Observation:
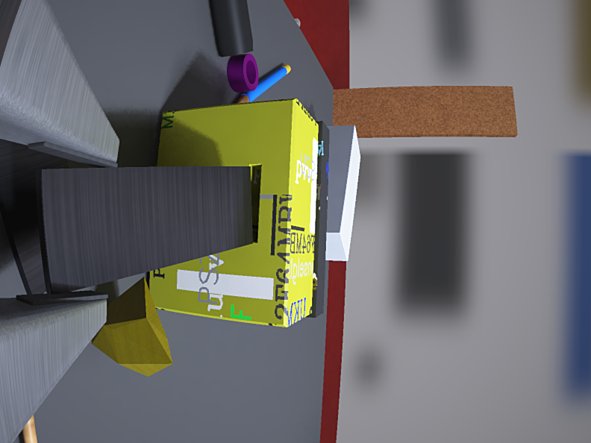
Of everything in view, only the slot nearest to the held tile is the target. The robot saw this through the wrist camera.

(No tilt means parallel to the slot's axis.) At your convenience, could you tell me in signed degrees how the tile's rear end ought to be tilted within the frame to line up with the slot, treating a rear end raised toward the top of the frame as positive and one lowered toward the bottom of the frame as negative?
+13.7°
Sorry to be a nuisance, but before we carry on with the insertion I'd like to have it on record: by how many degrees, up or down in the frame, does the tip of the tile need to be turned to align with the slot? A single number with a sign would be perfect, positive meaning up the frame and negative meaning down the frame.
-13.7°
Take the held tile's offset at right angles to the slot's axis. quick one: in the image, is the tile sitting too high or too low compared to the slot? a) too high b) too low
b
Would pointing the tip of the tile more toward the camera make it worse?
Yes
